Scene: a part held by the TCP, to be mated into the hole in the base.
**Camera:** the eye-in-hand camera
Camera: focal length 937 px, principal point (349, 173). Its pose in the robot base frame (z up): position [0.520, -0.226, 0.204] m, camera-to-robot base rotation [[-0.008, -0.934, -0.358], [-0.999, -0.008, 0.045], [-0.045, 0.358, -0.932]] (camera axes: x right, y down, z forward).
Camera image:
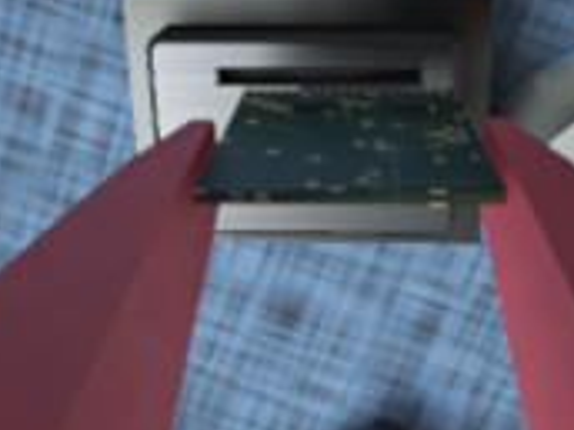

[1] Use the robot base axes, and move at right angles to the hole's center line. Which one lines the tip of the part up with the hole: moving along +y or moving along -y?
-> +y
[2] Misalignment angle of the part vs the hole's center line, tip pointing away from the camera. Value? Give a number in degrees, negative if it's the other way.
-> 5
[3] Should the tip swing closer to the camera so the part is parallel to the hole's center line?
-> Yes
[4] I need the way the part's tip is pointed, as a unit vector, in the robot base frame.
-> [-0.08, 0.05, -1.00]
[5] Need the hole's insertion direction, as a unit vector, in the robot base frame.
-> [0.00, 0.00, -1.00]
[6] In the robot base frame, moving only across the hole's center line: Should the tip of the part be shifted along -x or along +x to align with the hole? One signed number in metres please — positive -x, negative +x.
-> -0.001
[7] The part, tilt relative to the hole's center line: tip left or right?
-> Left
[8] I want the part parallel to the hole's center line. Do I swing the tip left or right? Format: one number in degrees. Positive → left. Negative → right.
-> -2
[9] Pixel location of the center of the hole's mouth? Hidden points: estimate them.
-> (319, 77)
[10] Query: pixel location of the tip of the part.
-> (347, 93)
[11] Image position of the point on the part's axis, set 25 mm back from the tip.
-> (348, 129)
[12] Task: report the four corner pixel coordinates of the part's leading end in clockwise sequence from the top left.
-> (244, 88), (451, 88), (450, 97), (244, 98)
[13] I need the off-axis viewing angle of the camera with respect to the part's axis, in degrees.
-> 12
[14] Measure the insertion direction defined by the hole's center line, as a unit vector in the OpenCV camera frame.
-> [0.05, -0.36, 0.93]
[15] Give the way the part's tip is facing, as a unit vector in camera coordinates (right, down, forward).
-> [-0.01, -0.29, 0.96]
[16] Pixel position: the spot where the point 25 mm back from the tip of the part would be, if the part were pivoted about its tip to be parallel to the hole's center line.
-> (339, 143)
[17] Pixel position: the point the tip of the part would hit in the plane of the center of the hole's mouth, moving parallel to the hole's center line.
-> (349, 80)
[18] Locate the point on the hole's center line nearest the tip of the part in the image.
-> (315, 90)
